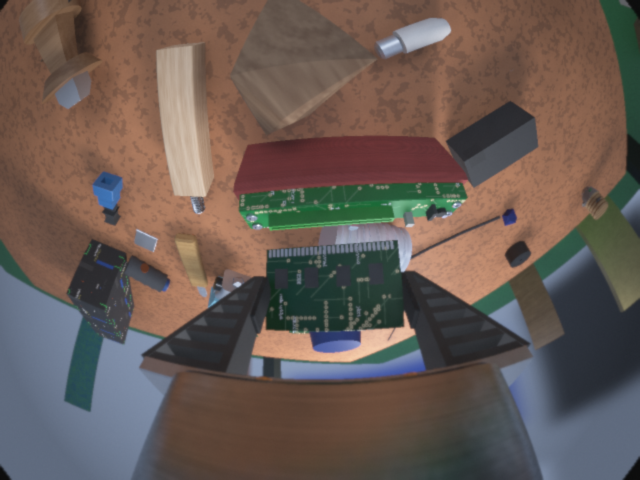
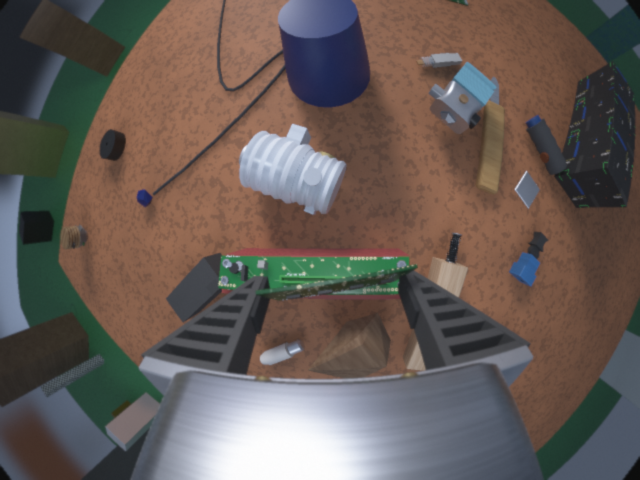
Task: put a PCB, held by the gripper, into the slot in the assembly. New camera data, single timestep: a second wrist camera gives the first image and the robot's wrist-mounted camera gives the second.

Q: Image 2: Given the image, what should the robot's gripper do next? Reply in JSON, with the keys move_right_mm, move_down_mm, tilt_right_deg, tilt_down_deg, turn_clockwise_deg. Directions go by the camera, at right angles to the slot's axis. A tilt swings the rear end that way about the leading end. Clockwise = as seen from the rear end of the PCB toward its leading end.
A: {"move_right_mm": -2.5, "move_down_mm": -6.9, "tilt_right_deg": -3, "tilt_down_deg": 2, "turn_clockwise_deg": 10}

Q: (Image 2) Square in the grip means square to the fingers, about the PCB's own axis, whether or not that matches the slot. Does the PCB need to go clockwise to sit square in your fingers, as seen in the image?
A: Yes

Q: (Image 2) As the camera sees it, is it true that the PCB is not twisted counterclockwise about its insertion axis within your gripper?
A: No

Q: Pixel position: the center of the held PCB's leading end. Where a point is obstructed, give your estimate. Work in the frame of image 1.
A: (330, 245)

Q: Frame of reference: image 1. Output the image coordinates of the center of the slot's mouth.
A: (332, 223)

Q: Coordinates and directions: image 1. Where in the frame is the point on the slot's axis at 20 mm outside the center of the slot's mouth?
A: (336, 262)

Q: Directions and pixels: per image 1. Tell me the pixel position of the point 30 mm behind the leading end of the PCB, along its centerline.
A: (332, 312)

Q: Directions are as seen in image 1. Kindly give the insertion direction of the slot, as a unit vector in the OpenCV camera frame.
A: [-0.07, -0.94, 0.34]

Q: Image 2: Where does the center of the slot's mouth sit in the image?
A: (333, 280)

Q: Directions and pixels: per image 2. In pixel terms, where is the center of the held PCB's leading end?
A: (336, 290)

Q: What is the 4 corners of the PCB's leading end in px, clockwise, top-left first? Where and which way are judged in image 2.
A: (280, 297), (392, 279), (392, 282), (280, 300)

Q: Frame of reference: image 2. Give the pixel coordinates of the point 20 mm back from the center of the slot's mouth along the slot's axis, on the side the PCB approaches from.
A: (331, 276)

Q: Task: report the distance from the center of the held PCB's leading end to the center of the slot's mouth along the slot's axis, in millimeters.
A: 13.4 mm

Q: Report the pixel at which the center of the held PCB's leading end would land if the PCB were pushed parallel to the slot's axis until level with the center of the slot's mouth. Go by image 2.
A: (338, 292)

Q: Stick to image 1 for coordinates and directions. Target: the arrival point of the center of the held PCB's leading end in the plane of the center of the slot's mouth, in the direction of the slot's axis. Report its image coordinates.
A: (327, 218)

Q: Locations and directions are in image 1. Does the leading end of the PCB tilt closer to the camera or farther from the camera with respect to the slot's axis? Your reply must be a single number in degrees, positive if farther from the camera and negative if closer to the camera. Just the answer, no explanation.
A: -2

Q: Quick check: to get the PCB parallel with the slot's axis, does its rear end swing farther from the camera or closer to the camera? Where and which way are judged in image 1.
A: Closer

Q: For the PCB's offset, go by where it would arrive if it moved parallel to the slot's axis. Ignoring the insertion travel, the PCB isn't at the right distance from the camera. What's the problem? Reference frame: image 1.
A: It's too close to the camera.

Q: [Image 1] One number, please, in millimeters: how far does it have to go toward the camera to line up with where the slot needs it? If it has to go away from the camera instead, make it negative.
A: -7.0 mm
